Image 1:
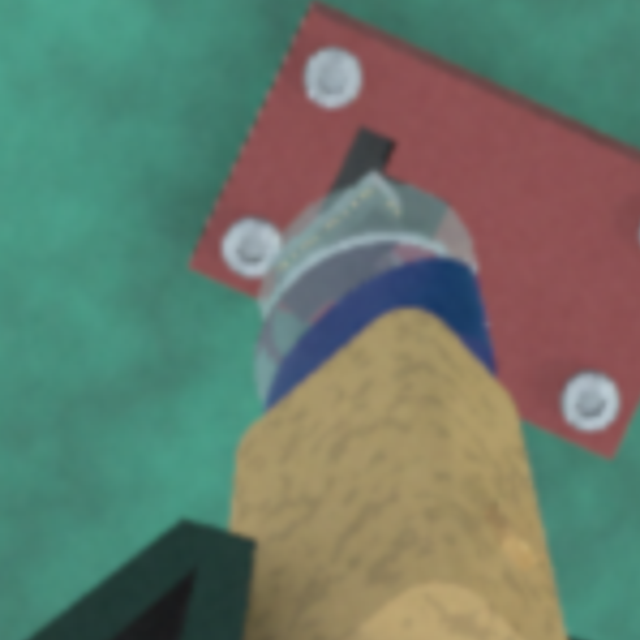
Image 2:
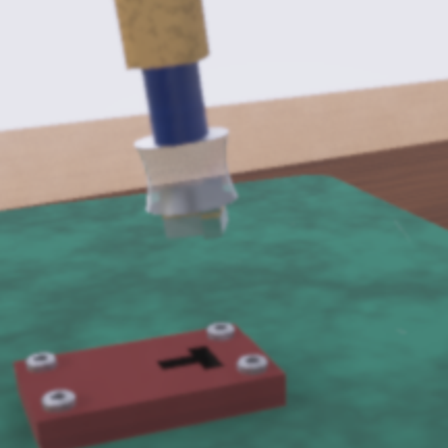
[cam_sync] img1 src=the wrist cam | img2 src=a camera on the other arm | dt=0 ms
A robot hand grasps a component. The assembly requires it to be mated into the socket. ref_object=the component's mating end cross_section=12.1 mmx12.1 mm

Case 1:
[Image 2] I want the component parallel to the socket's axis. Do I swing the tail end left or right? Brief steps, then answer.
Tip at (197,233)
30 mm back along its center line: (172,77)
If it were straight, that would be at (186,77)
The difference has a component of 14.5 px left
At about 5.26 px/mm, that's 14.5 / 5.26 = 2.8 mm
Its tail end leans asin(2.8 / 30) = 5° that way, so its tip points right
Answer: right

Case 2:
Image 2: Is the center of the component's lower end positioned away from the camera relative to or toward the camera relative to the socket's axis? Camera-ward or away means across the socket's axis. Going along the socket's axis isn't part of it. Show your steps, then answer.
Image 2: tip at (197,233), socket at (187,360)
Image 1: tip at (366,254), socket at (387,200)
Let g be the gap along the axis, d the offset away from image 2's camera, and s the offset to the right in image 2
s ≈ 3.9 mm
In image 2 it looks 25.8 mm out along the axis: 0.92 g + 0.4 d = 25.8
In image 1 it looks -2.0 mm across the axis (right is positive): -0.66 d - 0.75 s = -2.0
Solving: g = 28.7 mm, d = -1.4 mm
Answer: toward

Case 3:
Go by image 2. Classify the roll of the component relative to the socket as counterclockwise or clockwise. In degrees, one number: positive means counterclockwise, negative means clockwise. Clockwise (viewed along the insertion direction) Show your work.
Across its tip, its midline runs from (169,236) to (224,230)
Matched to the socket, that would run from (170,239) to (223,227)
So it's rolled about 24° clockwise
Answer: -24

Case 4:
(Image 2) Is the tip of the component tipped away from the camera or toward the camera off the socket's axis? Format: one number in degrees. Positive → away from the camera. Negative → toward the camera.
-3

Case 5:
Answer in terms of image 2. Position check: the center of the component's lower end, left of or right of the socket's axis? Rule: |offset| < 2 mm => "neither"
right

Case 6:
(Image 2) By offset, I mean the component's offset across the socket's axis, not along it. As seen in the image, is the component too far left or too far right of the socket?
Too far right
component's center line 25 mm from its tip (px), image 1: (374,387)
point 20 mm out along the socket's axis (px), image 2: (180,273)
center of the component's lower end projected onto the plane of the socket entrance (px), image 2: (205,362)
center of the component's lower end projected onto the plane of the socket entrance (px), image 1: (370,167)

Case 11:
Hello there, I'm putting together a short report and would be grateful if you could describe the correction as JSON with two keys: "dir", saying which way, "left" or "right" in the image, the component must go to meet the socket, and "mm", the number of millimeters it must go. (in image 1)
{"dir": "right", "mm": 2.0}

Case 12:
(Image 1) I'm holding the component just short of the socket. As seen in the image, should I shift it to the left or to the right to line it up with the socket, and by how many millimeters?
To the right, 2.0 mm
